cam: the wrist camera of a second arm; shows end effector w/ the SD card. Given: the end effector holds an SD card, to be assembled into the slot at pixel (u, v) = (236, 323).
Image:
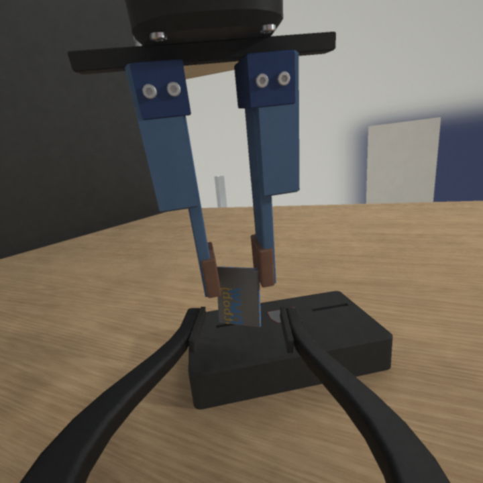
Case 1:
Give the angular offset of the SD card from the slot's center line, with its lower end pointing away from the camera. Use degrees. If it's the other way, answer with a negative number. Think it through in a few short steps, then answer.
Lower end at (239, 324)
30 mm back along its center line: (237, 271)
If it were straight, that would be at (234, 273)
The difference has a component of 2.4 px away from the camera
At about 0.68 px/mm, that's 2.4 / 0.68 = 3.5 mm
Its tail end leans asin(3.5 / 30) = 7° that way, so its lower end points toward the camera
=> -7
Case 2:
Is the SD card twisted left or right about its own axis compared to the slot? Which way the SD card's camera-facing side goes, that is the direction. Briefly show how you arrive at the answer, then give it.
Across its lower end, its midline runs from (219, 321) to (260, 326)
Matched to the slot, that would run from (217, 326) to (260, 322)
So it's rolled about 30° left
=> Left
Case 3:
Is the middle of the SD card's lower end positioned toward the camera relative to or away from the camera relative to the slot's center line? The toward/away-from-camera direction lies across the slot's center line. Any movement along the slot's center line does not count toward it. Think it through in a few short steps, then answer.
Lower end at (239, 324), slot at (236, 323)
Gap along the axis ≈ 10.7 mm
Pushed straight in, it lands at (241, 341)
Its miss has a component of 18.4 px toward the camera
Scale that way ≈ 0.95 px/mm
Offset = 18.4 / 0.95 = 19.4 mm
=> Toward
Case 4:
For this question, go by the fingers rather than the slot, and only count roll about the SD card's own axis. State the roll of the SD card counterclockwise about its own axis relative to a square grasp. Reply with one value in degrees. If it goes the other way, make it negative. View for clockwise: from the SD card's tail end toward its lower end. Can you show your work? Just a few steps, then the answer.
Across its lower end, its midline runs from (219, 321) to (260, 326)
Square in the fingers, that would run from (217, 326) to (260, 322)
So it's rolled about 29° clockwise
=> -29
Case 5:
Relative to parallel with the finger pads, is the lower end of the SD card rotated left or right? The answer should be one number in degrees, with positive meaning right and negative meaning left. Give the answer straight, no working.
-6
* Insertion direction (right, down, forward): [0.08, 0.96, 0.26]
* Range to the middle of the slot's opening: 18.3 cm
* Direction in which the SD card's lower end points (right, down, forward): [0.04, 0.99, 0.14]
